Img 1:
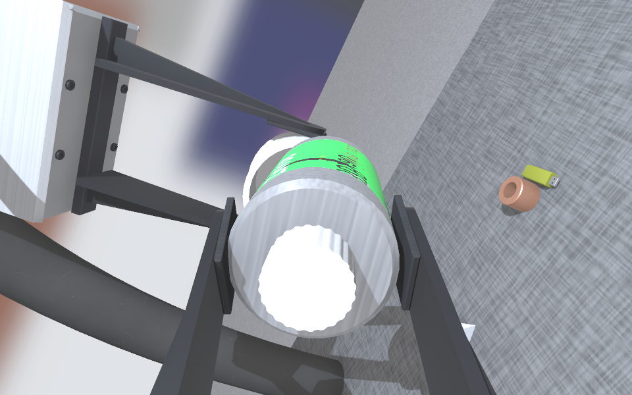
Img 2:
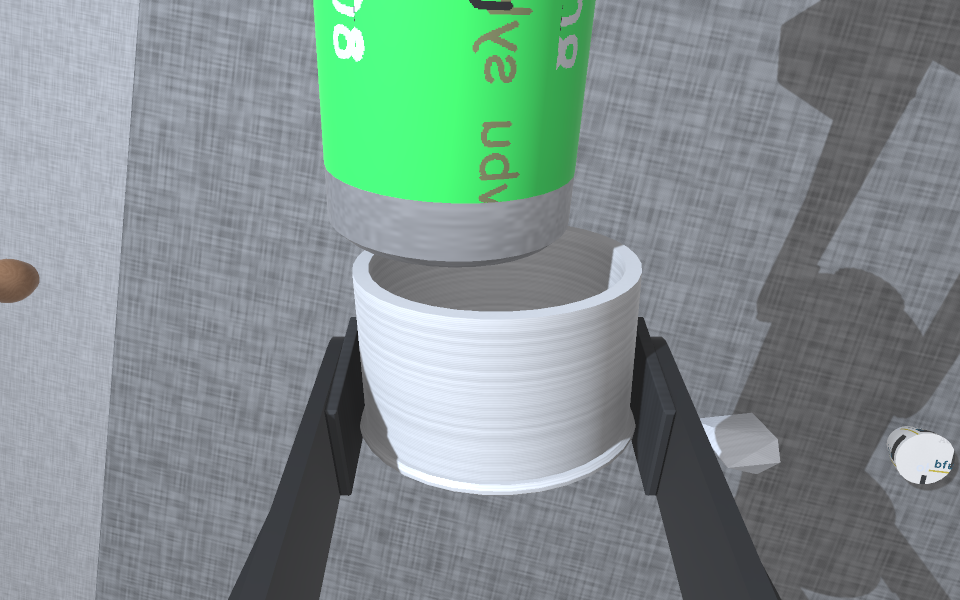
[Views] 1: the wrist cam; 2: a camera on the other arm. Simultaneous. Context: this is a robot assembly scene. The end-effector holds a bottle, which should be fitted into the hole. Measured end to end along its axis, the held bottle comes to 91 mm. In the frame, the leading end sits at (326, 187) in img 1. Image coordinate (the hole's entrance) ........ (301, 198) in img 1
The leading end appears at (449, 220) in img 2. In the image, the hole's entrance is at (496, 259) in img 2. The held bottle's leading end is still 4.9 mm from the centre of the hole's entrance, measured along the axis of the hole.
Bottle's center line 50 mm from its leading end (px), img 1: (318, 227)
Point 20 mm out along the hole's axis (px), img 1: (301, 210)
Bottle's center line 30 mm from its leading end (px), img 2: (453, 56)
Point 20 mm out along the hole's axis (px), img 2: (495, 149)
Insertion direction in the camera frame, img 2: [0.01, 0.92, 0.39]
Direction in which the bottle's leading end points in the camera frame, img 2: [-0.05, 0.88, 0.47]
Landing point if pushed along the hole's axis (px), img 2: (450, 245)
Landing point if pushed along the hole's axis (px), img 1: (325, 185)

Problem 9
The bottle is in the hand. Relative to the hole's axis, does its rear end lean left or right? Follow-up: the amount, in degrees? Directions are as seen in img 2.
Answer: Right, 3°

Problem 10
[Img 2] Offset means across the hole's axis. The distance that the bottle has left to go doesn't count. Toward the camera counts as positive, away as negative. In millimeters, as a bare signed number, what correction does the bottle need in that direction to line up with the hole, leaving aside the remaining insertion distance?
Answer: 8.8

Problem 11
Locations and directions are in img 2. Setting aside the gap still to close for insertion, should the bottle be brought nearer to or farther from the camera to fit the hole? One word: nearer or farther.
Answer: nearer

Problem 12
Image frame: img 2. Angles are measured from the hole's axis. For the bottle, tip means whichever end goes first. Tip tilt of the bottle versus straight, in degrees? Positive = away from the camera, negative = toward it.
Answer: +5°
